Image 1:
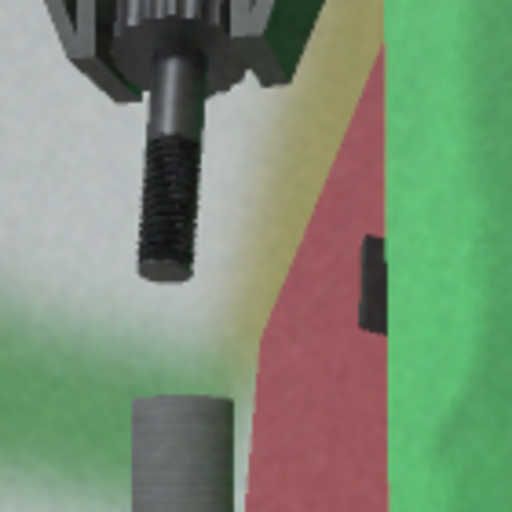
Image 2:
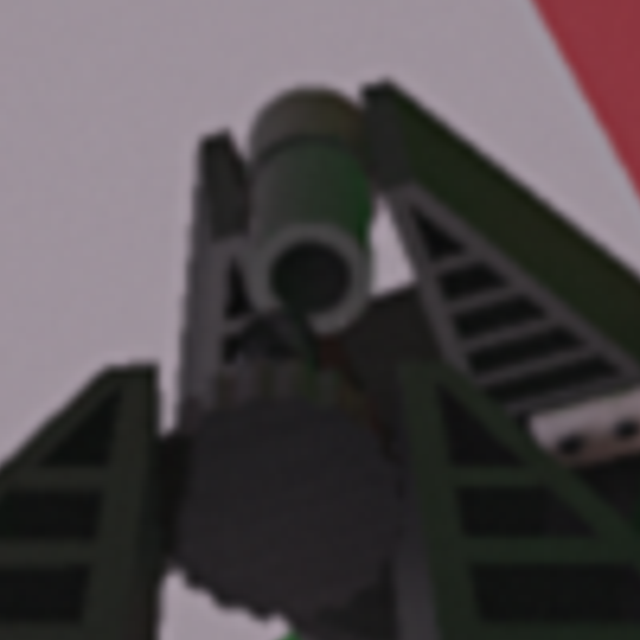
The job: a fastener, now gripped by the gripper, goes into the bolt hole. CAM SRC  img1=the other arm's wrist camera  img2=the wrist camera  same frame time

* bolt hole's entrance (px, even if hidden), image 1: [182, 399]
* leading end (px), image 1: [164, 274]
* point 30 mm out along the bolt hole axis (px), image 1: [182, 168]
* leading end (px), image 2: [278, 343]
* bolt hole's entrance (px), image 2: [310, 278]
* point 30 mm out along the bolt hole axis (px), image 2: [308, 424]
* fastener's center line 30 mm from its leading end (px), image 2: [279, 471]
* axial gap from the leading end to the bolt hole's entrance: 16.8 mm
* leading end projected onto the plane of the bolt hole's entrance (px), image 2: [282, 269]
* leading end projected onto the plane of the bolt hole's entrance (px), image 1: [164, 400]
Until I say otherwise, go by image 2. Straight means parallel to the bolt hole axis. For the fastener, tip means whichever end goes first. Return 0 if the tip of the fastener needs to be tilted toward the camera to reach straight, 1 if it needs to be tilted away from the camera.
0
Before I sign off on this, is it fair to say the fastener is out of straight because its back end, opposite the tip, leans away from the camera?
No
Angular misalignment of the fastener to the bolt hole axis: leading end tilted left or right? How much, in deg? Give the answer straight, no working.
left, 1°
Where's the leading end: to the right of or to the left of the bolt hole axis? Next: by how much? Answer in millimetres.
left, 3.0 mm
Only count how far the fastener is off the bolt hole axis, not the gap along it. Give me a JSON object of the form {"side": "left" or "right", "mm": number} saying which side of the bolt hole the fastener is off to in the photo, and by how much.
{"side": "left", "mm": 3.0}
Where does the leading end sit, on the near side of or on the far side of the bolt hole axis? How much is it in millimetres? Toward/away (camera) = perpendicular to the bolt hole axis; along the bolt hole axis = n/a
near side, 1.0 mm
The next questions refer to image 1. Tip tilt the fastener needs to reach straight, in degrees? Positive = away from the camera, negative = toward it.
+8°
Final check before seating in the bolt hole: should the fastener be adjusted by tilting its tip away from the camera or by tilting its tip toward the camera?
It should be adjusted by tilting its tip 8° away from the camera.
